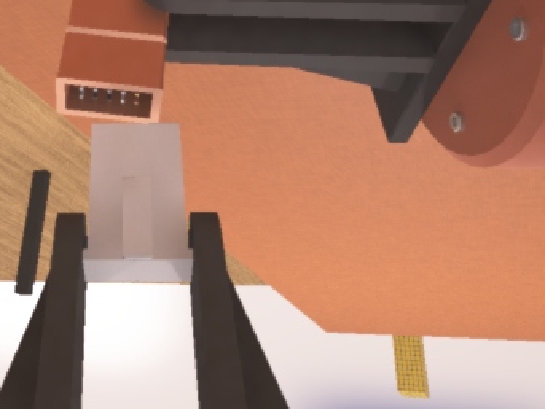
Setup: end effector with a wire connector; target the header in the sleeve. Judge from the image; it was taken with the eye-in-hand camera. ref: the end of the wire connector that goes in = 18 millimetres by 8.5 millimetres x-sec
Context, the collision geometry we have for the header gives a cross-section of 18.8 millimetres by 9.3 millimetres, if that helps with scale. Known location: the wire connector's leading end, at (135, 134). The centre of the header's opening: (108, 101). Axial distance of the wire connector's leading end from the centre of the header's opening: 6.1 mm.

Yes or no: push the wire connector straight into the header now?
No. Swing the wire connector's rear end 5.7 degrees left, pivoting on its tip. Roll it 4.0 degrees clockwise, as seen from its rear end. Move the wire connector 6.6 mm left and 1.8 mm towards the camera. Then slide it straight in.
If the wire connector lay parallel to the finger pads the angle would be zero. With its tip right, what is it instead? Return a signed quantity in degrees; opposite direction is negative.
-0.3
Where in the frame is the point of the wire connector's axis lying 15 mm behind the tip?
(136, 198)
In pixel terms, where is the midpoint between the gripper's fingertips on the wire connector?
(137, 224)
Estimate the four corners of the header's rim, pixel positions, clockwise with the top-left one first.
(64, 83), (153, 93), (150, 118), (65, 109)
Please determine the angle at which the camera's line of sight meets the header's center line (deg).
54.3
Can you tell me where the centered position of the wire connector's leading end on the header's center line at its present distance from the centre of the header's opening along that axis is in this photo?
(104, 125)
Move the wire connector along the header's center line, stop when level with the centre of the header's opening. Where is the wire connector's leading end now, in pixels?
(137, 110)
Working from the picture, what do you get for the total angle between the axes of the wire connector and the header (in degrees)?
5.8
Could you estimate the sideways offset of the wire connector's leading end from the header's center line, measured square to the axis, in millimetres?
6.8
